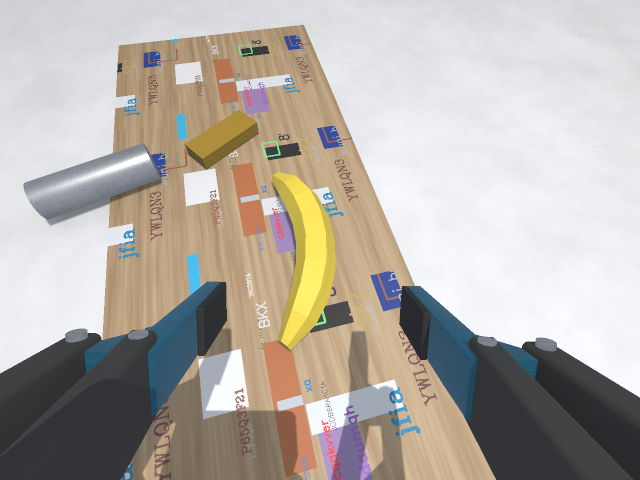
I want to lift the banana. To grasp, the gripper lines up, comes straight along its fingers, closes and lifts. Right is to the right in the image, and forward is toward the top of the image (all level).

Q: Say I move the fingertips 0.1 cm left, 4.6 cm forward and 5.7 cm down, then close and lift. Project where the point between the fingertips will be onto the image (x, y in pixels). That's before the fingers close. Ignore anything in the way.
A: [311, 264]

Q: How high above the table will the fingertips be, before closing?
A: 2.8 cm

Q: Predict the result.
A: It slips out as the fingers close.
